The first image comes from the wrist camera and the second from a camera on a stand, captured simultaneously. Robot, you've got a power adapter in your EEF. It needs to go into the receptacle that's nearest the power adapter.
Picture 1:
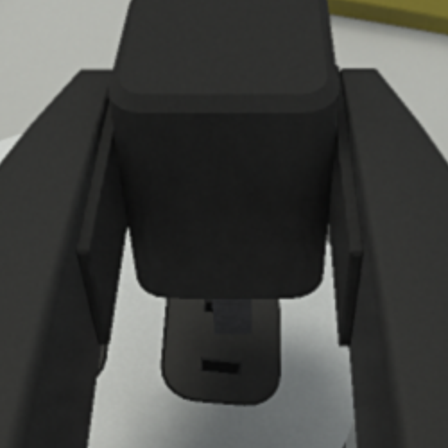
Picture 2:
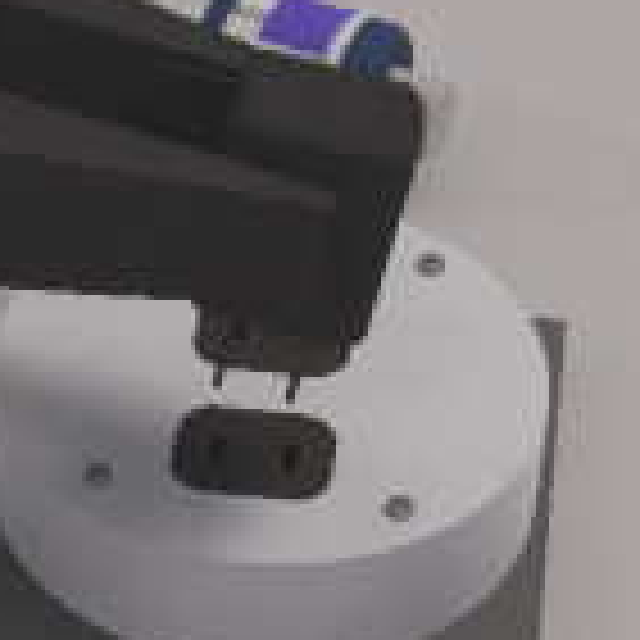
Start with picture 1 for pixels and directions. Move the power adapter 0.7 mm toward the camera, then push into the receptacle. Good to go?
No. That move goes the wrong way. Swing the power adapter's upper end 12° right and 7° toward the camera, pivoting on its bottom. Shift the power adapter 0.7 mm away from the camera. Then guide it straight in.
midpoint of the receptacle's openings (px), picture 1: [222, 336]
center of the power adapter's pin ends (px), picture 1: [233, 302]
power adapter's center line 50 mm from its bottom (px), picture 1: [226, 68]
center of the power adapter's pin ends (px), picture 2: [253, 387]
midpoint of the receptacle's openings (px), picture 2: [253, 452]
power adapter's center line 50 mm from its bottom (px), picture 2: [324, 132]
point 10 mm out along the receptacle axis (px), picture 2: [256, 409]
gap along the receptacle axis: 14.9 mm
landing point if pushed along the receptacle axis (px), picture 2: [249, 451]
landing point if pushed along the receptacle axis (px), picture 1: [222, 339]
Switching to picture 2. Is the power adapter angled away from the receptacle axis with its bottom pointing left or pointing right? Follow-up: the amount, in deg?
left, 10°
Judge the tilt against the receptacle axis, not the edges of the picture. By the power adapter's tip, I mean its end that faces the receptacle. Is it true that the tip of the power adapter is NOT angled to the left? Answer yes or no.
no
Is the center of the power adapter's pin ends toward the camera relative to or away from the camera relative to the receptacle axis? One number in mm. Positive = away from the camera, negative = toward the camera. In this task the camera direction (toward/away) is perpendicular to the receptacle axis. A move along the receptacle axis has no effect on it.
0.0
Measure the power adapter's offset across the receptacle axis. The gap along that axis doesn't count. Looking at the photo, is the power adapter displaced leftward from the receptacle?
Yes
